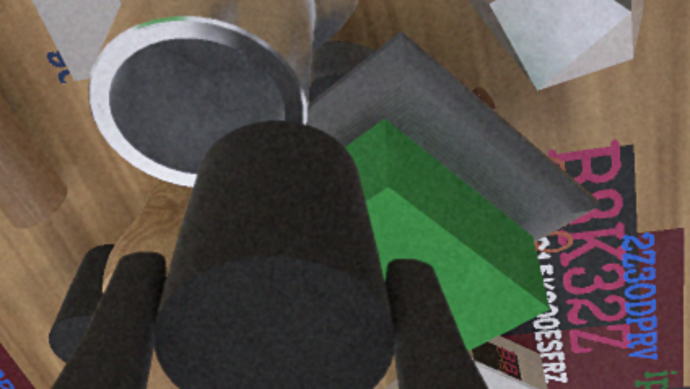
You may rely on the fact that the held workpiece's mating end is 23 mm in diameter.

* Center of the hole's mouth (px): [196, 110]
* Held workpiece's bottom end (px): [278, 187]
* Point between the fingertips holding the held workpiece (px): [276, 272]
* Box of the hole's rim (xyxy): [108, 38, 284, 174]
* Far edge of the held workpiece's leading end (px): [265, 247]
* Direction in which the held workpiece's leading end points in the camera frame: [0.02, -0.50, 0.87]
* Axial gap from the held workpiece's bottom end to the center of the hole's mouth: 8.1 mm
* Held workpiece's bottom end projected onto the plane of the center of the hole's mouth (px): [282, 144]

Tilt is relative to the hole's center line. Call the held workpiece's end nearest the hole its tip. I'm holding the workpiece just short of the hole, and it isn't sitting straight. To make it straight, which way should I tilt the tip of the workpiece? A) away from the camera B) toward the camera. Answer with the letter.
B

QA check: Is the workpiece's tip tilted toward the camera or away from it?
The tip is tilted 5.8° away from the camera.

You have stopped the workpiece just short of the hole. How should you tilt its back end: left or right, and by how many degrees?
Left, 2.6°

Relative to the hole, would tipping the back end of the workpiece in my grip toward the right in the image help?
No

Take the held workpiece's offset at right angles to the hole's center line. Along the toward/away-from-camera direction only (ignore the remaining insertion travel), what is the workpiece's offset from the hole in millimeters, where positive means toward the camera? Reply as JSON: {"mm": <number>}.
{"mm": -3.3}

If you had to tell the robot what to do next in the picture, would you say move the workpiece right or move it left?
I'd say move it left.

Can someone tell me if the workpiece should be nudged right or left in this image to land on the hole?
It should be nudged left.
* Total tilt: 6.4°
